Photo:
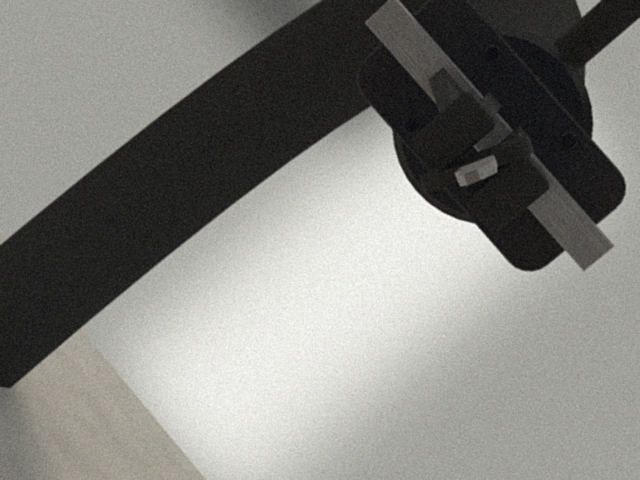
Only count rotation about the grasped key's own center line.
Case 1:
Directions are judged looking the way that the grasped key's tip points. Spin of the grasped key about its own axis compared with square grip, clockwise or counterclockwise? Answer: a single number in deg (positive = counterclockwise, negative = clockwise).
20
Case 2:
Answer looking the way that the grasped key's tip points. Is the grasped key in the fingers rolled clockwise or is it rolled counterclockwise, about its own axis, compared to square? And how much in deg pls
20° counterclockwise
